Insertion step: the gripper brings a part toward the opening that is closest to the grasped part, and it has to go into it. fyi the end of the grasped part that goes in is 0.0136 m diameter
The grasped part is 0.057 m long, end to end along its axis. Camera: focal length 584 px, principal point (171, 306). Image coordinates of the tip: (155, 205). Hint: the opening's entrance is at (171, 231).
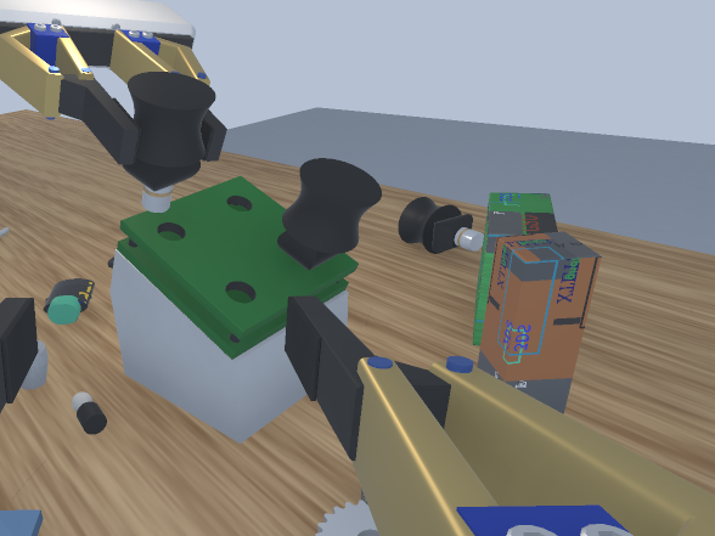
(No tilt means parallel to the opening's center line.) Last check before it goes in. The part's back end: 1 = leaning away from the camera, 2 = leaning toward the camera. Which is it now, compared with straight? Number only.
1
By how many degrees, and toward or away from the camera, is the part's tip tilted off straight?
3 degrees, toward the camera.
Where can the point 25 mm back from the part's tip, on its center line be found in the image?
(162, 158)
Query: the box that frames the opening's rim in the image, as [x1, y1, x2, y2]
[157, 222, 185, 240]
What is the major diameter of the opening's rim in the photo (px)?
29
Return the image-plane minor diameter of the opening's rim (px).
18
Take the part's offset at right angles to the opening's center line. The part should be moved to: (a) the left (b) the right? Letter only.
b
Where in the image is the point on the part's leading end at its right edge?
(168, 207)
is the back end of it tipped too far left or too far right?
left
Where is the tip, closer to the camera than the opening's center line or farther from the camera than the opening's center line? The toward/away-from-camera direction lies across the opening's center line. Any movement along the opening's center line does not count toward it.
Farther
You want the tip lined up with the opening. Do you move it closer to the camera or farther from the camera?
Closer
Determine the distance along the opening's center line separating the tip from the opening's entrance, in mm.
8.1
